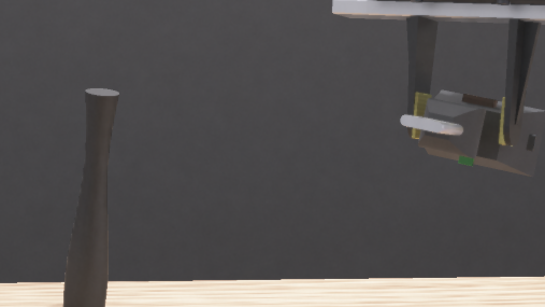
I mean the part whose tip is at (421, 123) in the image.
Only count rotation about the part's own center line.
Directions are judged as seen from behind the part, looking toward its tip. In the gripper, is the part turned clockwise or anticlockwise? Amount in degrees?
Anticlockwise, 8°
